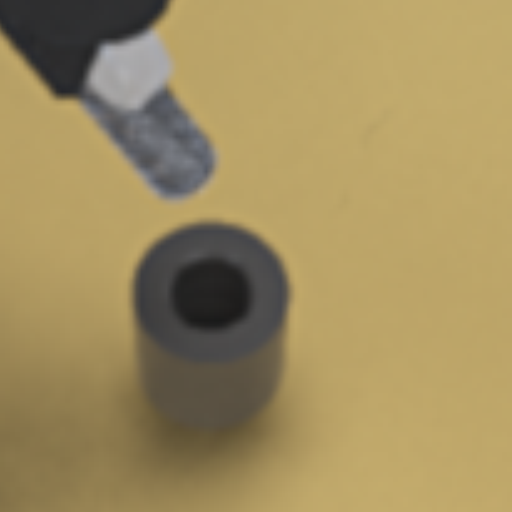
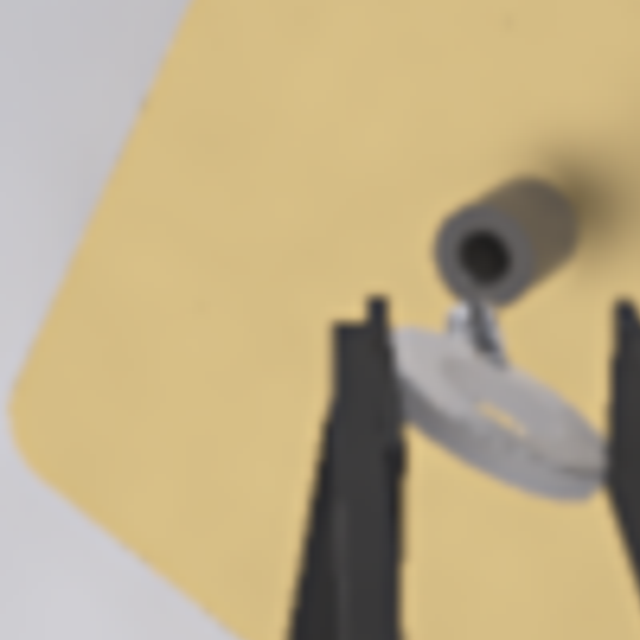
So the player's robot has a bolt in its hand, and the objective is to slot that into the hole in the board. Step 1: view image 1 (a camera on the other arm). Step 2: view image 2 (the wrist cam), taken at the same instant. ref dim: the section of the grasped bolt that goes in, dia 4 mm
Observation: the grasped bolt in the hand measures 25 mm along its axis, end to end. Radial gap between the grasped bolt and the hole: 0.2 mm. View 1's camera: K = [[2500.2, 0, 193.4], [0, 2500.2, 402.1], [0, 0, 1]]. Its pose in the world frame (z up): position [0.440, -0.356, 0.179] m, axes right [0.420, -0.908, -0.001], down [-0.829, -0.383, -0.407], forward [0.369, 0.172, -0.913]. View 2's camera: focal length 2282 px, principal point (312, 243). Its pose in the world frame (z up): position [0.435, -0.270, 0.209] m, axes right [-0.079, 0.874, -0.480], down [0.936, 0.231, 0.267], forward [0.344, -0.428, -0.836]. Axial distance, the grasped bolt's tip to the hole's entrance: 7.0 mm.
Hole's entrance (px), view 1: (210, 291)
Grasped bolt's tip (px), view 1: (185, 171)
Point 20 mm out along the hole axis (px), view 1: (213, 95)
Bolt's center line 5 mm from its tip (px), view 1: (138, 113)
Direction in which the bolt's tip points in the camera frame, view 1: [0.46, 0.51, 0.72]
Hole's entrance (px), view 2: (482, 258)
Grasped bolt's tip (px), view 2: (471, 324)
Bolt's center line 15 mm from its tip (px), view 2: (489, 402)
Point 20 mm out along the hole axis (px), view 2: (359, 338)
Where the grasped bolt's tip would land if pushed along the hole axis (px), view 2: (510, 296)
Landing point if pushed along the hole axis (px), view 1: (186, 235)

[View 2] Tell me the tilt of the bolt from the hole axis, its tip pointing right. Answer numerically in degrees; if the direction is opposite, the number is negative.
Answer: -30

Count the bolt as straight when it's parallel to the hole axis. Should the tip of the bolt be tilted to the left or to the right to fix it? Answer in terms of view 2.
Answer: The tip should be tilted to the right.

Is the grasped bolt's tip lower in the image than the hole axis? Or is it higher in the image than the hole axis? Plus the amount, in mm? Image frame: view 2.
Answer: 2.7 mm lower
